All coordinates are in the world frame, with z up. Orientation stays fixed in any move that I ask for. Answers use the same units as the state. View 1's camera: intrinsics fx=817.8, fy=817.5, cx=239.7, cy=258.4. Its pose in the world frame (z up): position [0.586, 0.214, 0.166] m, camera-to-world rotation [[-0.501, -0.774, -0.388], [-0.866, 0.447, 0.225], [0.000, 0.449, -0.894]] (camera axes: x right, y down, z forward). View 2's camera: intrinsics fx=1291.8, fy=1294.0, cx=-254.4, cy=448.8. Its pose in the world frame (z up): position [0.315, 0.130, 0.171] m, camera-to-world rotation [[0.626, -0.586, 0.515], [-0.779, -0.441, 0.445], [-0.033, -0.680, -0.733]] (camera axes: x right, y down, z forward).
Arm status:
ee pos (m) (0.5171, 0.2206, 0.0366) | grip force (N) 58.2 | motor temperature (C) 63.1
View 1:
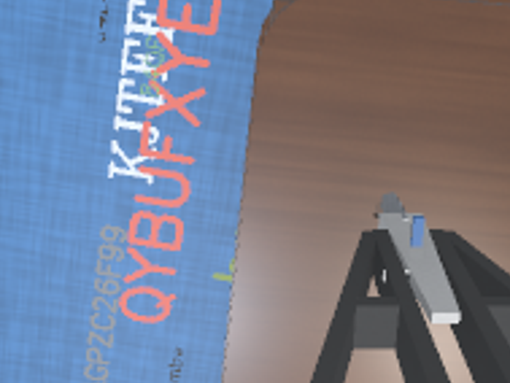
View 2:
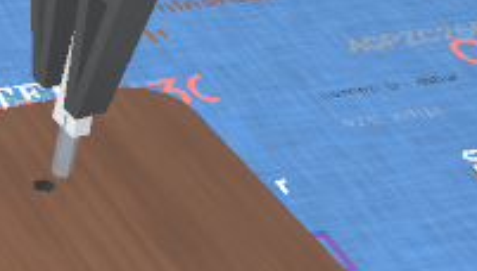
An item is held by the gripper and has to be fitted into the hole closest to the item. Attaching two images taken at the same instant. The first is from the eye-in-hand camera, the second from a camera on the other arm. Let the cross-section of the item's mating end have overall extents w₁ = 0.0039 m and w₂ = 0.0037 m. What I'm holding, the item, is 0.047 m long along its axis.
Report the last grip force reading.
58.2 N
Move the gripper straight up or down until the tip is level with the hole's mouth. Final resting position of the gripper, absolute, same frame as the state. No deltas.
(0.5171, 0.2206, 0.0341)
